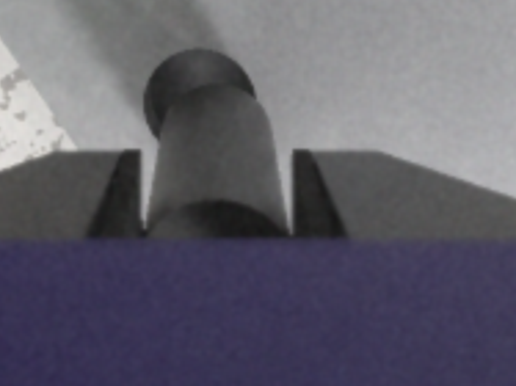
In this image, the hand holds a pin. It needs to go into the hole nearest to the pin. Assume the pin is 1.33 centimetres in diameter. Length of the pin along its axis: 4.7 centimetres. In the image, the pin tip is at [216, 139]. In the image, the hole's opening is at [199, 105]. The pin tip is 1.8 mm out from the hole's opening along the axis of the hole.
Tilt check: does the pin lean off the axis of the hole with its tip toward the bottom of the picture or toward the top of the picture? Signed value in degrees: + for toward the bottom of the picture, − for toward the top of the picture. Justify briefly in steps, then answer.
Tip at [216, 139]
30 mm back along its center line: [216, 215]
If it were straight, that would be at [193, 213]
The difference has a component of 1.0 px toward the bottom of the picture
At about 10.0 px/mm, that's 1.0 / 10.0 = 0.1 mm
Its back end leans asin(0.1 / 30) = 0° that way
Answer: 0
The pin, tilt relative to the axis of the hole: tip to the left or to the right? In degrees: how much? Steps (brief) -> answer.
Tip at [216, 139]
30 mm back along its center line: [216, 215]
If it were straight, that would be at [193, 213]
The difference has a component of 23.2 px to the right
At about 10.44 px/mm, that's 23.2 / 10.44 = 2.2 mm
Its back end leans asin(2.2 / 30) = 4° that way, so its tip points to the left
Answer: left, 4°
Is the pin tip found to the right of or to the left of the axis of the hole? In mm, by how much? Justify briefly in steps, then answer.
Tip at [216, 139], hole at [199, 105]
Gap along the axis ≈ 1.8 mm
Pushed straight in, it lands at [217, 135]
Its miss has a component of 18.0 px to the right
Scale that way ≈ 8.41 px/mm
Offset = 18.0 / 8.41 = 2.1 mm
Answer: right, 2.1 mm
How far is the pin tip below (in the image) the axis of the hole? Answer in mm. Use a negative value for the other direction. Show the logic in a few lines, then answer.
Tip at [216, 139], hole at [199, 105]
Gap along the axis ≈ 1.8 mm
Pushed straight in, it lands at [217, 135]
Its miss has a component of 30.0 px toward the bottom of the picture
Scale that way ≈ 8.22 px/mm
Offset = 30.0 / 8.22 = 3.6 mm
Answer: 3.6
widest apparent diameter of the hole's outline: 114 px
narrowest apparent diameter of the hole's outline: 110 px
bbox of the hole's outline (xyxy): [143, 48, 256, 160]
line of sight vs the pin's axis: 14°
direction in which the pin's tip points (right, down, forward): [0.00, -0.27, 0.96]
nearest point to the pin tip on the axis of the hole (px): [198, 108]
